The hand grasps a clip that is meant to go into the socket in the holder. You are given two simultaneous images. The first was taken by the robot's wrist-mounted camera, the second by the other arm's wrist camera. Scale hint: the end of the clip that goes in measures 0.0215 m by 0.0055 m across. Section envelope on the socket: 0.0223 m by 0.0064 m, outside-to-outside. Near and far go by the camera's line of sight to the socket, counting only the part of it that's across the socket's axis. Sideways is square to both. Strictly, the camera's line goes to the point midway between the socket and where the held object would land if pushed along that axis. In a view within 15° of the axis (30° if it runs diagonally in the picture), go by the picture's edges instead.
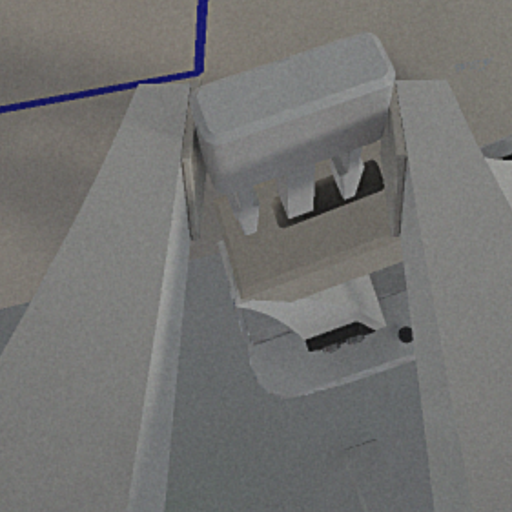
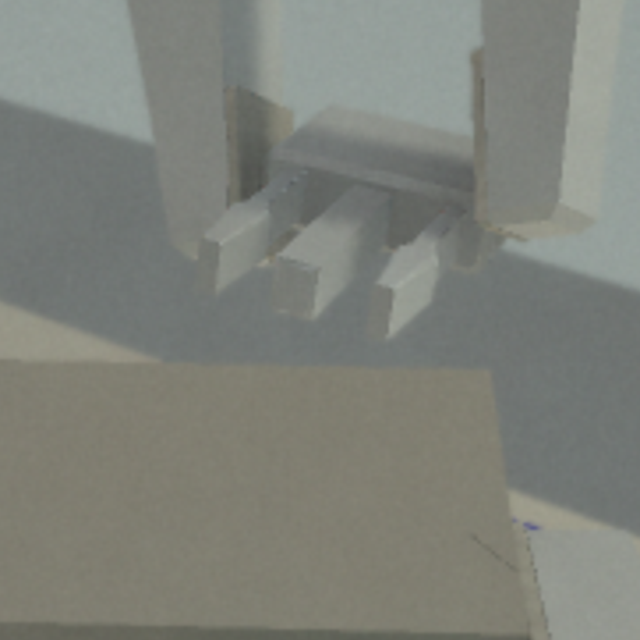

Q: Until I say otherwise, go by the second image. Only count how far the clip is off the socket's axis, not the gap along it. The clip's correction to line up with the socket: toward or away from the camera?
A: Away
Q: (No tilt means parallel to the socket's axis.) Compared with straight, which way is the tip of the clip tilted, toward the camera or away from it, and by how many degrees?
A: Toward the camera, 7.7°
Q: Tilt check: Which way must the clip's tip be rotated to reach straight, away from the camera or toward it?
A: The tip must be rotated 7.7° away from the camera.
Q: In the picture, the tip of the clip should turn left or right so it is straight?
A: right
